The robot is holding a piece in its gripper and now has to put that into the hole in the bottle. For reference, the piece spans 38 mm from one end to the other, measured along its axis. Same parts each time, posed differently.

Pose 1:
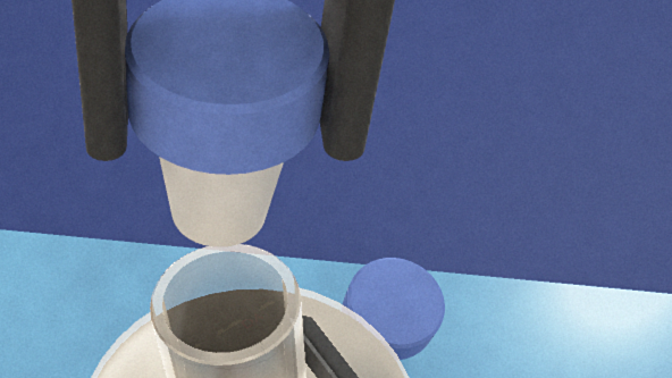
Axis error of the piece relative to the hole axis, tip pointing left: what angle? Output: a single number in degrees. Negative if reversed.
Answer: 8

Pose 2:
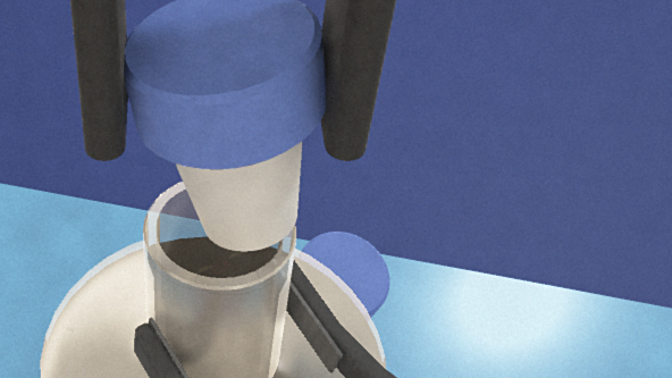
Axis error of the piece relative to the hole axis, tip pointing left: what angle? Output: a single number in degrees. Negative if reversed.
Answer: -11

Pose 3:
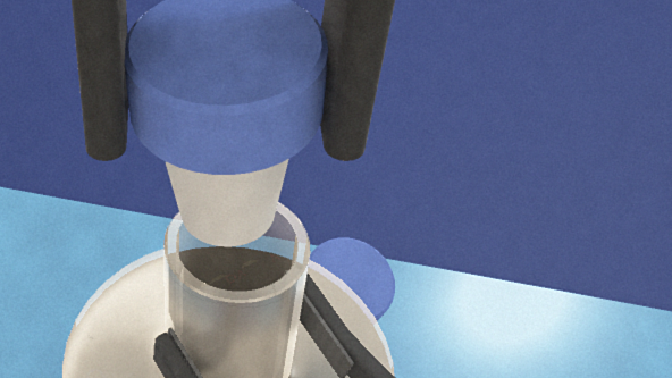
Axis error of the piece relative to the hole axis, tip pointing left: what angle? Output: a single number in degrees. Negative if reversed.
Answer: -3

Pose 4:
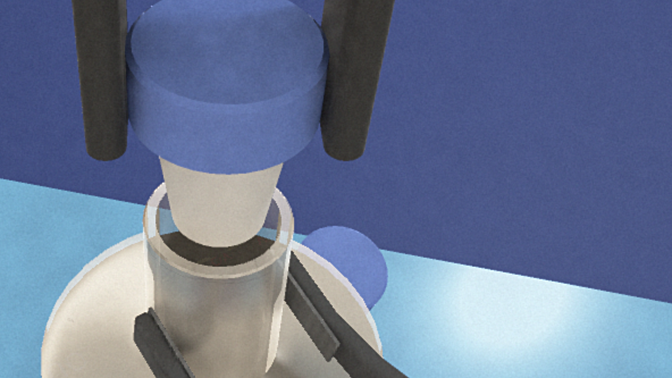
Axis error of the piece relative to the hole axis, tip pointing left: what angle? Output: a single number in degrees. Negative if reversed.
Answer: 0

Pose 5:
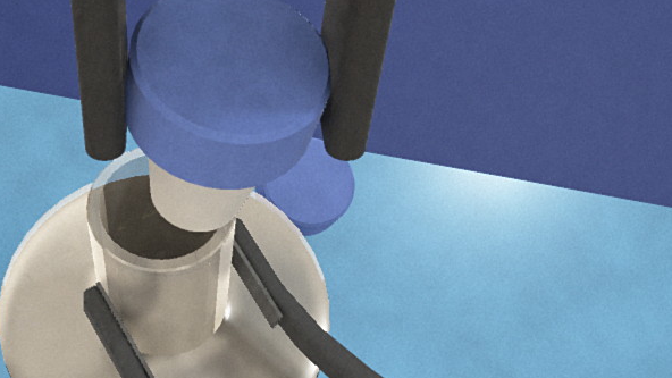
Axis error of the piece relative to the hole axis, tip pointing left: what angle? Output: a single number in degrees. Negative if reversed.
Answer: 7

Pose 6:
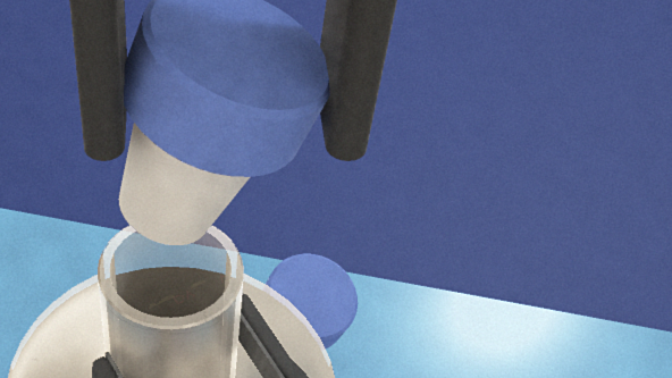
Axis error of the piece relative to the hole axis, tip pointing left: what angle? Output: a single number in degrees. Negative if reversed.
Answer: 18

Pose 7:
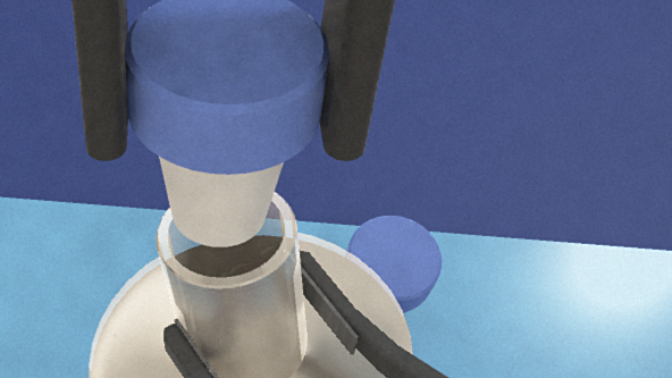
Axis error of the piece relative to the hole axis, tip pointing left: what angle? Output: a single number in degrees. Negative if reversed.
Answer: 9

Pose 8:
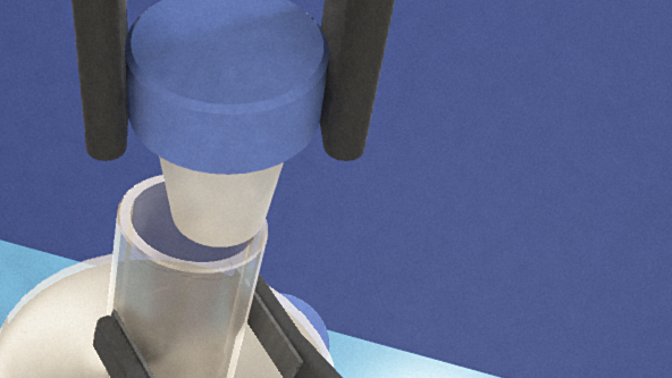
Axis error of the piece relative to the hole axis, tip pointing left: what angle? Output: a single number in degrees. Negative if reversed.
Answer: -6
